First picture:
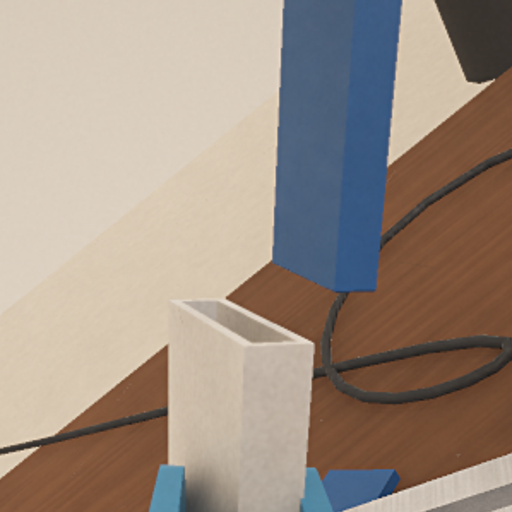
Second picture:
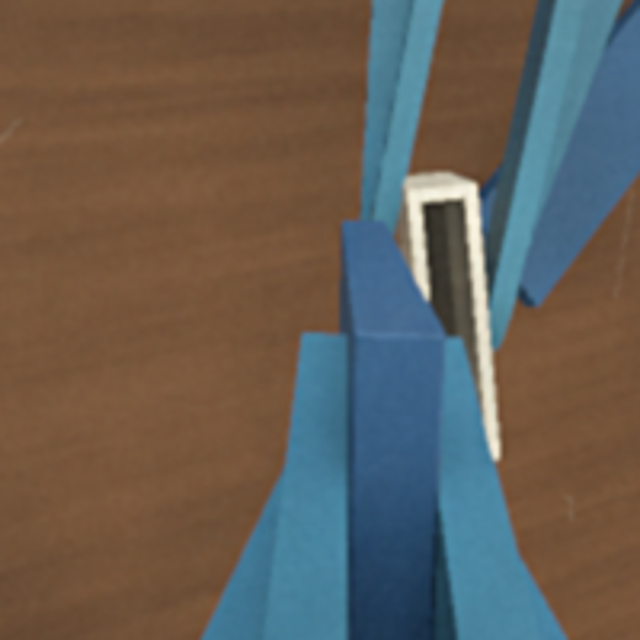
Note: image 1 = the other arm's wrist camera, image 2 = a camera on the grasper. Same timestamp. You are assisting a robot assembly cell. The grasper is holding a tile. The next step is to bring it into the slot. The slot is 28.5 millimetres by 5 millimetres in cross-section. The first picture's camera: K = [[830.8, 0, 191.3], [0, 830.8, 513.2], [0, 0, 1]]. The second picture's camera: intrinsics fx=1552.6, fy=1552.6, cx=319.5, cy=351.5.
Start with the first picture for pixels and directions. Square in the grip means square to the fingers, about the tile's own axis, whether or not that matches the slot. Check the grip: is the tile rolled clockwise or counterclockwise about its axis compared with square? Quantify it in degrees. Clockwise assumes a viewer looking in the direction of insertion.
0.0 degrees
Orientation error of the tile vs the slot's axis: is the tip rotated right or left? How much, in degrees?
0.3 degrees right
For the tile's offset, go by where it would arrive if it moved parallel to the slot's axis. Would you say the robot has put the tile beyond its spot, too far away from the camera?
Yes
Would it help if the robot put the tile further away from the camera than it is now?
No
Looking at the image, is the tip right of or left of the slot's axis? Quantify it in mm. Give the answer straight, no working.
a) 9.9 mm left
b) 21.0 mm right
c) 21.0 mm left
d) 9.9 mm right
d
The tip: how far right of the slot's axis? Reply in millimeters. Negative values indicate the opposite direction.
9.9
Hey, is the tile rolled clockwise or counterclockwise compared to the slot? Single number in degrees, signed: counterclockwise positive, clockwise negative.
-7.3
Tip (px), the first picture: (317, 276)
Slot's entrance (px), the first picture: (232, 318)
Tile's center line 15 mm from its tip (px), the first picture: (326, 139)
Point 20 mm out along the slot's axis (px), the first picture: (237, 132)
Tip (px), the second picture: (358, 349)
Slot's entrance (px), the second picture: (454, 326)
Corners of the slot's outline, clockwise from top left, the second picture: (420, 201), (465, 197), (487, 448), (443, 453)
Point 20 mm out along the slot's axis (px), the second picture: (469, 352)
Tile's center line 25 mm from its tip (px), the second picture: (363, 387)
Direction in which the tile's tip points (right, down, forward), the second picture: [0.01, -0.15, 0.99]
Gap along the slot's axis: 4.6 mm
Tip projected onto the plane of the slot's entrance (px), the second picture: (358, 343)
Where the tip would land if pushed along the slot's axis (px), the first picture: (314, 314)
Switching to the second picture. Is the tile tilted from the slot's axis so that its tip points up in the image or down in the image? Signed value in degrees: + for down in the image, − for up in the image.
-0.1
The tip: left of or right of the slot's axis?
Left
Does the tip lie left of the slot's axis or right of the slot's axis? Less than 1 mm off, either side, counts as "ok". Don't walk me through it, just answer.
Left
